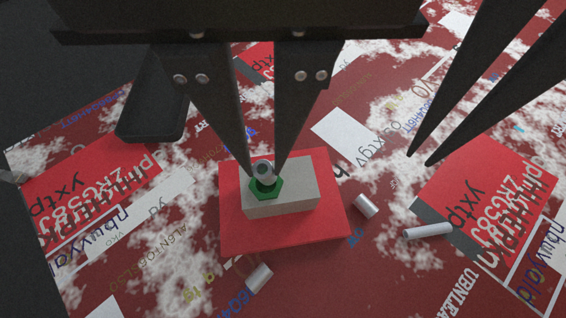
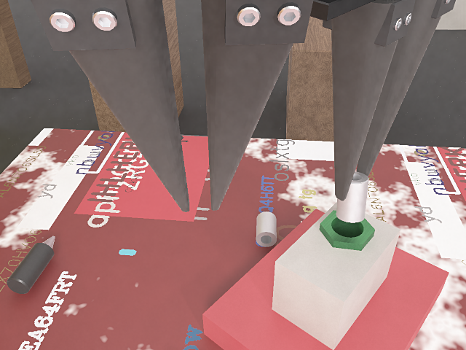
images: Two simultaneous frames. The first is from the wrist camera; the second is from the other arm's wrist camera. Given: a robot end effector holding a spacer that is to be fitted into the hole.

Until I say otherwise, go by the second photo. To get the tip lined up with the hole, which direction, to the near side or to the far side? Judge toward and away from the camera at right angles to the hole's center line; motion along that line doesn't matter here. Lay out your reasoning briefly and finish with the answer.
The second photo: tip at (350, 215), hole at (347, 226)
The first photo: tip at (267, 176), hole at (265, 183)
Let g be the gap along the axis, d the offset away from the second photo's camera, and s the offset to the right in the second photo
s ≈ 0.4 mm
In the second photo it looks 7.1 mm out along the axis: 0.76 g + 0.65 d = 7.1
In the first photo it looks 3.4 mm across the axis (right is positive): -0.96 d - 0.28 s = 3.4
Solving: g = 12.5 mm, d = -3.7 mm
Final answer: far side
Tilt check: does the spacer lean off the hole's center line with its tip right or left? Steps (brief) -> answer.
Tip at (350, 215)
20 mm back along its center line: (352, 186)
If it were straight, that would be at (355, 190)
The difference has a component of 2.9 px left
At about 1.72 px/mm, that's 2.9 / 1.72 = 1.7 mm
Its tail end leans asin(1.7 / 20) = 5° that way, so its tip points right
Final answer: right
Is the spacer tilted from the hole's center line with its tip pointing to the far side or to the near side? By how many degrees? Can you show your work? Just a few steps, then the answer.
If it were straight, the spacer would be seen about 51° from end-on
It's seen about 61° from end-on
Its tail end leans 61 - 51 = 10° to the far side, so its tip points to the near side
Final answer: near side, 10 degrees
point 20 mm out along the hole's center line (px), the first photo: (264, 175)
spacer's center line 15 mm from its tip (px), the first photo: (264, 172)
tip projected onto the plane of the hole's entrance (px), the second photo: (347, 230)
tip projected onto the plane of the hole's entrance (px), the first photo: (268, 181)
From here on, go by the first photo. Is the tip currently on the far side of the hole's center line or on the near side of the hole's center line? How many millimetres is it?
far side, 1.5 mm
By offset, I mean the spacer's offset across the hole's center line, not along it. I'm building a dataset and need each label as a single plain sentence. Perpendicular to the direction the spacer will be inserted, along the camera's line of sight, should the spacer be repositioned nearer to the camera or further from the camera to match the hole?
It should be repositioned nearer to the camera.
